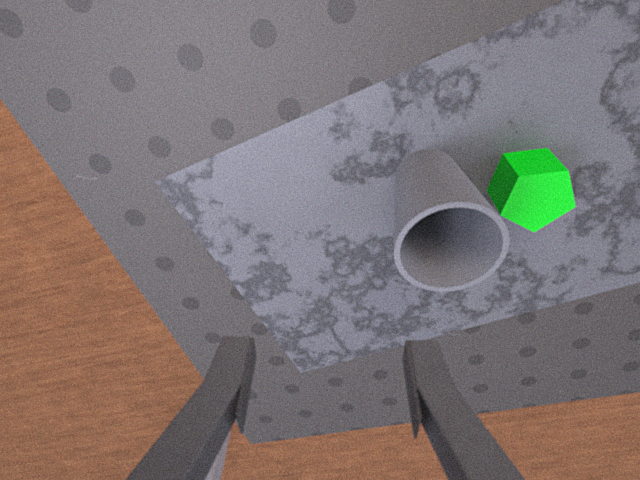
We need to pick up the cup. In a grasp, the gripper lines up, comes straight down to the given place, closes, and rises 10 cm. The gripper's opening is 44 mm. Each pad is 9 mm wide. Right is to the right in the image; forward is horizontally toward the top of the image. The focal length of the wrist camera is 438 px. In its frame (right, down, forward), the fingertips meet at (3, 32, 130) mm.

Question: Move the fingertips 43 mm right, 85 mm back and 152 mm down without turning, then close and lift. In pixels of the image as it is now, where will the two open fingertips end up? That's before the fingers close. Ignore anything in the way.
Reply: (360, 256) and (424, 257)

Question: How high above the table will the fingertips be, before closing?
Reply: 57 mm

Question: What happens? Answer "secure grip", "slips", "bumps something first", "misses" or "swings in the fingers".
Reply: bumps something first
